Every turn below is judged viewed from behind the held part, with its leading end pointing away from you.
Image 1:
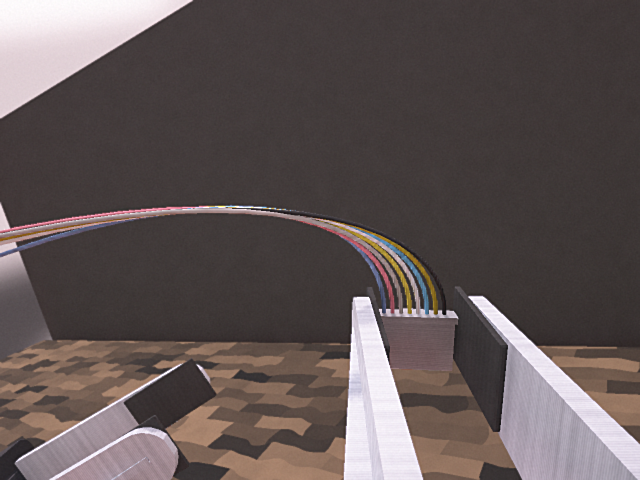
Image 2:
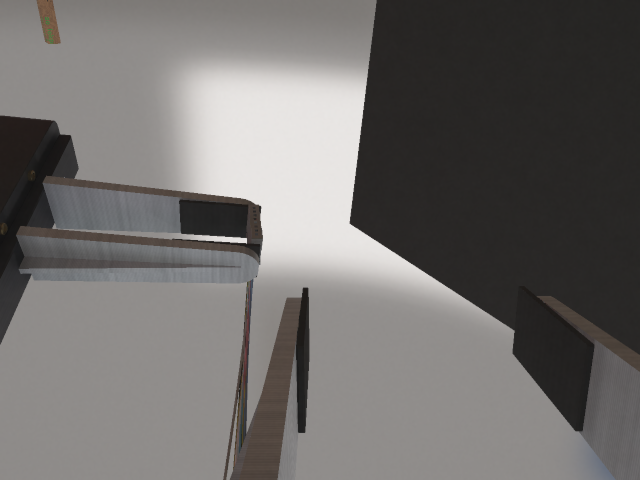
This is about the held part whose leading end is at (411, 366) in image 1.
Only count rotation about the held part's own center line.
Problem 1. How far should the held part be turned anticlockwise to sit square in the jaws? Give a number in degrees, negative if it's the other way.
+5
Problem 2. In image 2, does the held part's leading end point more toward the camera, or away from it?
Toward
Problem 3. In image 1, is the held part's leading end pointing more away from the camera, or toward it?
Away
